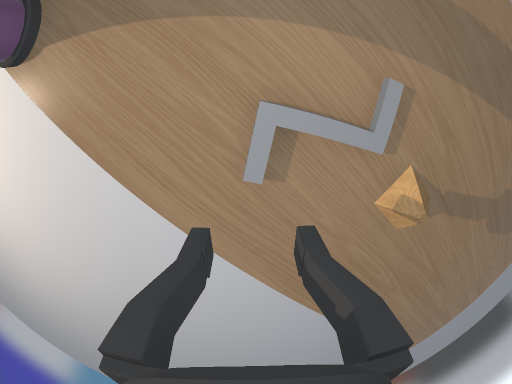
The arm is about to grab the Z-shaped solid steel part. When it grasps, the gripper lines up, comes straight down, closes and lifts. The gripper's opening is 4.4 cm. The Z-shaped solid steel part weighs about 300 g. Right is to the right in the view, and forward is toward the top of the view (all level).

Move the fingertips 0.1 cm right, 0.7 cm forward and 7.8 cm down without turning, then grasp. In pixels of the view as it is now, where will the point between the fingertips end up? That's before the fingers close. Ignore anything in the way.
(253, 173)

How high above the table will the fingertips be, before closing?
1.6 cm

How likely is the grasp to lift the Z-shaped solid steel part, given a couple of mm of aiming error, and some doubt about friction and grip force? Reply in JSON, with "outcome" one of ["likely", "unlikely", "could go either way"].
{"outcome": "unlikely"}

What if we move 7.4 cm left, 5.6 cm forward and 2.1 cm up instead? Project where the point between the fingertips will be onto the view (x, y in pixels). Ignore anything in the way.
(73, 157)

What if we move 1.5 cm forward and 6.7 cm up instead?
(256, 350)

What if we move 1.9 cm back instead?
(253, 267)

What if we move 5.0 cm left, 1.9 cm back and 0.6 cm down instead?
(172, 257)
